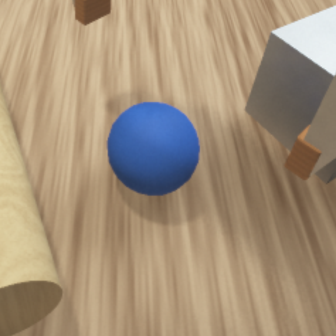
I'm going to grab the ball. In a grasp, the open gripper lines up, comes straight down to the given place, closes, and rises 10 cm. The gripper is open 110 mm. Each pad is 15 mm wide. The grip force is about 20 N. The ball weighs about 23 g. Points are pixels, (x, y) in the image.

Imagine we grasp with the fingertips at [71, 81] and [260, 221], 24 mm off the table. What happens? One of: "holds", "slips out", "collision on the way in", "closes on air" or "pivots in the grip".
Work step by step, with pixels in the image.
Way in: clear.
The fingers overlap it by 18 mm from their tips.
Width at the pads: 40 mm
Once gripped, the pads press on it about 10° from head-on.
Weight: about 23 g
Center of mass: [152, 147], 1 mm horizontally from the middle of where it's gripped
The pads can hold that.
Answer: holds
